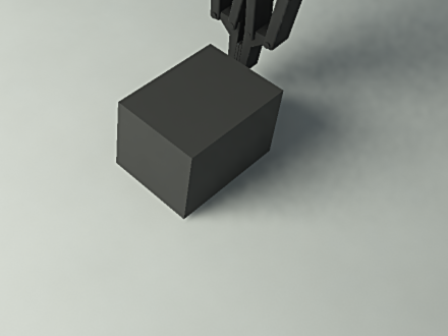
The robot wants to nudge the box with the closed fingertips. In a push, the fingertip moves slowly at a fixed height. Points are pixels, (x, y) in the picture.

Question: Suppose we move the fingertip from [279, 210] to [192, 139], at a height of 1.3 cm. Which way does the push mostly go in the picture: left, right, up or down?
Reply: left

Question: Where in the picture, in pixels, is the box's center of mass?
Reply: [197, 127]

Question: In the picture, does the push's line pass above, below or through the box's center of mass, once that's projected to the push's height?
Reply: Through it

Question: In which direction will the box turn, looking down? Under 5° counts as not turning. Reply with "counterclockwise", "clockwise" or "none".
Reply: none
